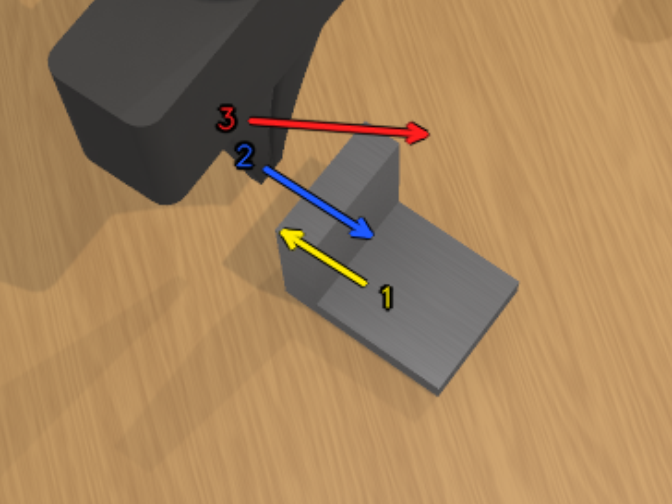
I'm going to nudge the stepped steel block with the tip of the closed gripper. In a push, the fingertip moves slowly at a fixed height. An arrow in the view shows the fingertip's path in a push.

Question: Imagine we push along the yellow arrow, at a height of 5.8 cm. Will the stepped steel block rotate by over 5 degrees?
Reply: Yes
